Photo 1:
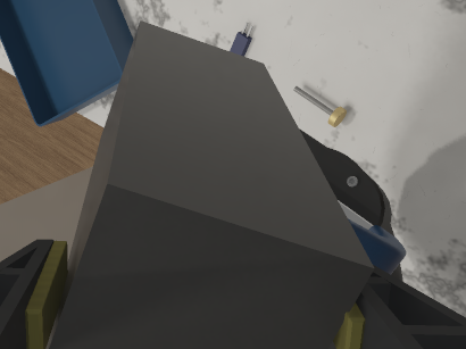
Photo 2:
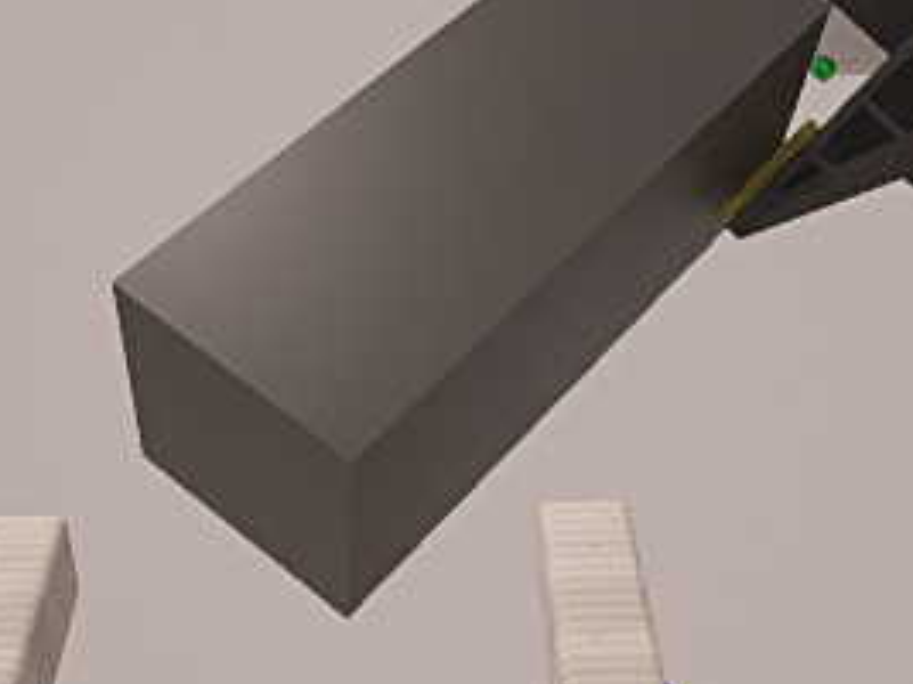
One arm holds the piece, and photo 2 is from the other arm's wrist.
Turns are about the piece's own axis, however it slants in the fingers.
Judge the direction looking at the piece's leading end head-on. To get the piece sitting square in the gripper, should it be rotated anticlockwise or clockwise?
Clockwise

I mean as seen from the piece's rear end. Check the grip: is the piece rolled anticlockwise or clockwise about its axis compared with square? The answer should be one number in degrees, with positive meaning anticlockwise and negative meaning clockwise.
-18.3
